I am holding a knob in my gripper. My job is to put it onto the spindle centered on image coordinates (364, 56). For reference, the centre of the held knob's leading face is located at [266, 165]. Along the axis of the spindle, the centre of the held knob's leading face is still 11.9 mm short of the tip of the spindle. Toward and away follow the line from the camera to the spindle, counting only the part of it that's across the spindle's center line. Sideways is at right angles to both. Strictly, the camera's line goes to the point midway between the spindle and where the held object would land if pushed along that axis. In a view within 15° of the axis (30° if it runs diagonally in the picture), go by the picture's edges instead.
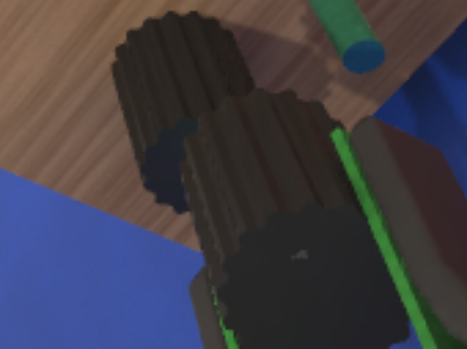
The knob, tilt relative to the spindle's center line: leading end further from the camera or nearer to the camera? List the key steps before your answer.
Leading end at [266, 165]
20 mm back along its center line: [319, 291]
If it were straight, that would be at [332, 325]
The difference has a component of 31.3 px nearer to the camera
At about 6.85 px/mm, that's 31.3 / 6.85 = 4.6 mm
Its rear end leans asin(4.6 / 20) = 13° that way, so its leading end points further from the camera
So: Further

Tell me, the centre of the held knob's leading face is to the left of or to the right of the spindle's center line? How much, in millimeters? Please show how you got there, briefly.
Leading end at [266, 165], spindle at [364, 56]
Gap along the axis ≈ 11.9 mm
Pushed straight on, it lands at [235, 90]
Its miss has a component of 130.7 px to the left
Scale that way ≈ 8.05 px/mm
Offset = 130.7 / 8.05 = 16.2 mm
So: Left, 16.2 mm

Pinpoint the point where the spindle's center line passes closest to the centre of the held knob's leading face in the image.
[406, 129]

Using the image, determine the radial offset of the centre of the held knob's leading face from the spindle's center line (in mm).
16.5 mm
